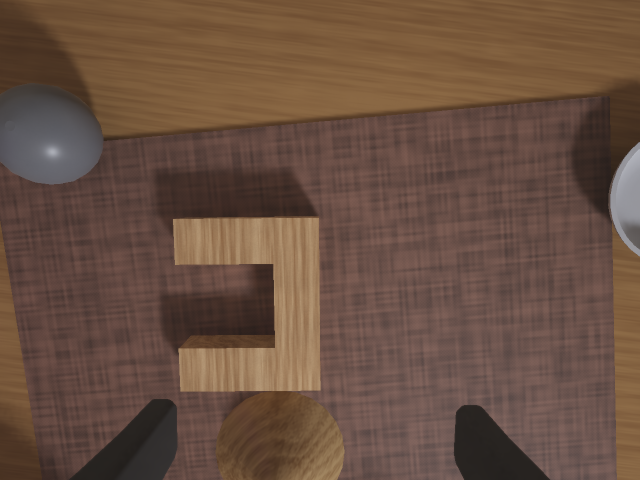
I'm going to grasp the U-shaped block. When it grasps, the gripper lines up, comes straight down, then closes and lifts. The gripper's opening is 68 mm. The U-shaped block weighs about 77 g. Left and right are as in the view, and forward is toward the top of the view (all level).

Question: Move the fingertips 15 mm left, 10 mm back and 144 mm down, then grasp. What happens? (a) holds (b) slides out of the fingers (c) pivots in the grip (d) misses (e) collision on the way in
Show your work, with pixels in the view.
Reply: Open fingertips: (238, 310) and (350, 312)
Their height above the table: 11 mm
Way in: clear.
The fingers overlap it by 12 mm from their tips.
Width at the pads: 25 mm
Once gripped, the pads press on it head-on.
Weight: about 77 g
Center of mass: (262, 301), 23 mm horizontally from the middle of where it's gripped
The pads can hold that.
Answer: a

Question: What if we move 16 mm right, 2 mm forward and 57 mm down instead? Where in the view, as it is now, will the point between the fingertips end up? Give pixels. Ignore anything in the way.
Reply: (357, 342)

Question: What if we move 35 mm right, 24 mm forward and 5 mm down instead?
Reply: (456, 328)

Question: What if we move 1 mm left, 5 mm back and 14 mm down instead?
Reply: (313, 418)

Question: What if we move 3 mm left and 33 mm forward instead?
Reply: (305, 298)
